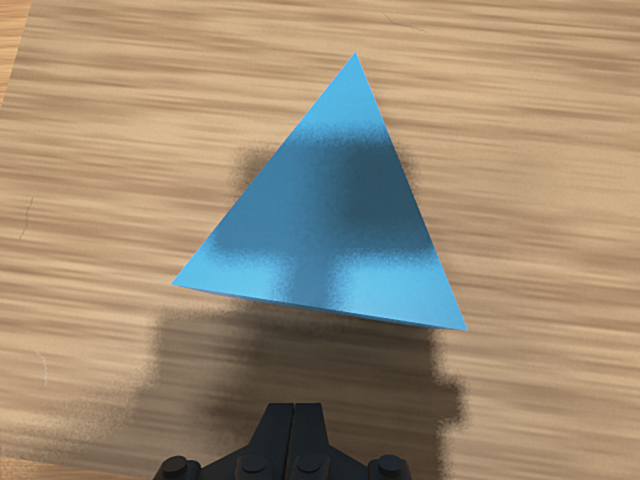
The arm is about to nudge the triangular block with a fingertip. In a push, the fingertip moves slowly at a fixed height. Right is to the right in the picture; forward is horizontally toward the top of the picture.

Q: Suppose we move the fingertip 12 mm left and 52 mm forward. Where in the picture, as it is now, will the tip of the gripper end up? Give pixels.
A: (253, 234)

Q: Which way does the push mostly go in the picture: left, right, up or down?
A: up

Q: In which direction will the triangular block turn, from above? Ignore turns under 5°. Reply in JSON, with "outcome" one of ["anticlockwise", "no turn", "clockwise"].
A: {"outcome": "clockwise"}
